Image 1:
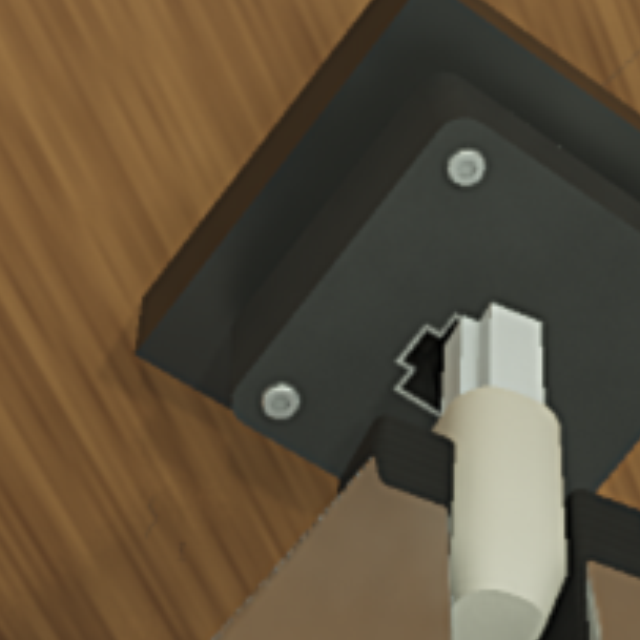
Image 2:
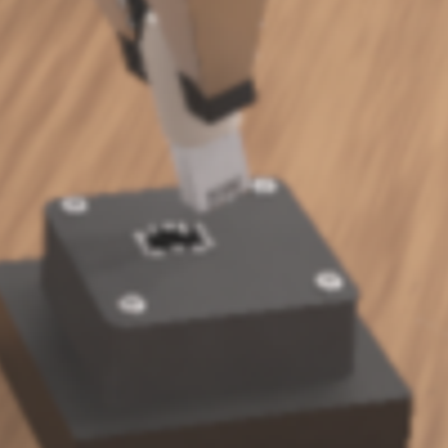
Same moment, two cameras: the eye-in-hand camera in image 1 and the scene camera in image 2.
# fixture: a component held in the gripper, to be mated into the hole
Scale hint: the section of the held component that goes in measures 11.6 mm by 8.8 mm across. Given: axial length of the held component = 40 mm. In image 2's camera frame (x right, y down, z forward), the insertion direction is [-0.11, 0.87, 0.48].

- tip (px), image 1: [494, 345]
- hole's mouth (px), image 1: [448, 366]
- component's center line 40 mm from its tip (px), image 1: [492, 625]
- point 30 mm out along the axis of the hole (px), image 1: [490, 512]
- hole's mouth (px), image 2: [174, 240]
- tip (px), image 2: [217, 194]
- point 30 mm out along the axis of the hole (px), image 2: [181, 100]
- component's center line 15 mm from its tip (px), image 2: [201, 127]
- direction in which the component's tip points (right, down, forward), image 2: [0.14, 0.84, 0.53]
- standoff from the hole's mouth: 8.4 mm
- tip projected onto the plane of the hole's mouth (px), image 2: [215, 233]
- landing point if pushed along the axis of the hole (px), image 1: [482, 311]
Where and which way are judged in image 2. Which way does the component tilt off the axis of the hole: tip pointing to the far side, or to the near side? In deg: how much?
far side, 3 deg
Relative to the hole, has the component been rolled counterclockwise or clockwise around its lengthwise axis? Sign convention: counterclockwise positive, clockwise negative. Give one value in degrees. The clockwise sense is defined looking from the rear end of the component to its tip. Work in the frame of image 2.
14
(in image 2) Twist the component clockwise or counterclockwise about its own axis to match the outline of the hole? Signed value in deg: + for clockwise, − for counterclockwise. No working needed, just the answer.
14
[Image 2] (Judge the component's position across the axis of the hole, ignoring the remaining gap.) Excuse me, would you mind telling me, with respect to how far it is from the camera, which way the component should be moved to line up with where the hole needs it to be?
Nearer the camera
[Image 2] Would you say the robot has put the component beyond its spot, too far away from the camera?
Yes
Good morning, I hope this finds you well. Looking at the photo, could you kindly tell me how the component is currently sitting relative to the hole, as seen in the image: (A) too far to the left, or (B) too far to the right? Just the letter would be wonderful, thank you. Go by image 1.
B
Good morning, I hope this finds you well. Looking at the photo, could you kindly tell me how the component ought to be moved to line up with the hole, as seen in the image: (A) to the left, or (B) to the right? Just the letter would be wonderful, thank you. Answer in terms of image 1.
A
